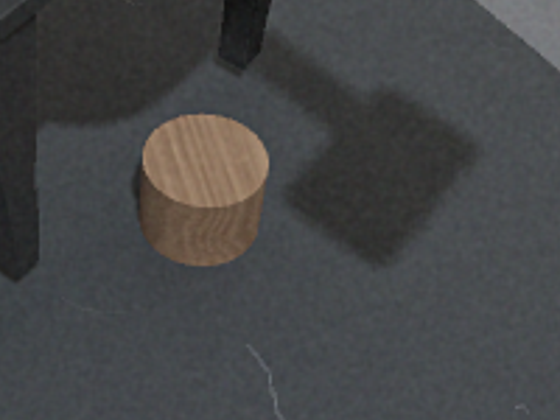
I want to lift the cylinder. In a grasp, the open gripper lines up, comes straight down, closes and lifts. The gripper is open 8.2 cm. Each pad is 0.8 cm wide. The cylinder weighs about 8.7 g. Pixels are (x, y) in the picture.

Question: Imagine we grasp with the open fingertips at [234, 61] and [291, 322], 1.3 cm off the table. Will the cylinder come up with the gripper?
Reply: No.
